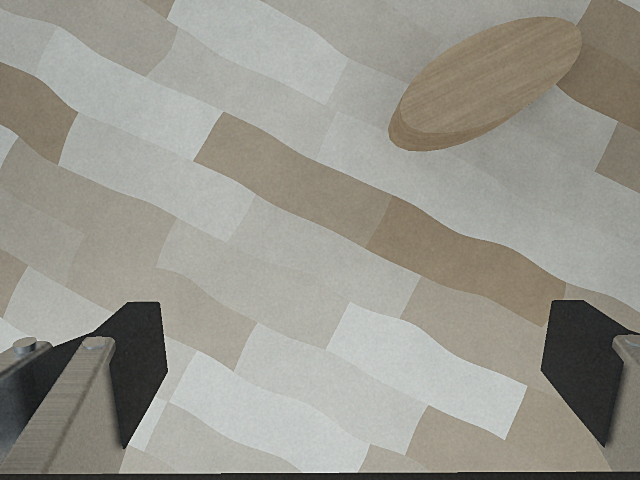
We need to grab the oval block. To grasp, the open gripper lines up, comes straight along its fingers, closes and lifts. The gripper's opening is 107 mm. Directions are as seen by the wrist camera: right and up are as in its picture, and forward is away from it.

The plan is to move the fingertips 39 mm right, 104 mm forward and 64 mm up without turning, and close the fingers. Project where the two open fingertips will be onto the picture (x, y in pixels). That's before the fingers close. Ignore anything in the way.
[311, 166] and [524, 165]

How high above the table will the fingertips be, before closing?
9 mm

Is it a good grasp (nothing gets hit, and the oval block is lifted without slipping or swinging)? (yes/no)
no

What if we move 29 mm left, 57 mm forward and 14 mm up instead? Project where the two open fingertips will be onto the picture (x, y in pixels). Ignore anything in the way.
[140, 274] and [406, 273]
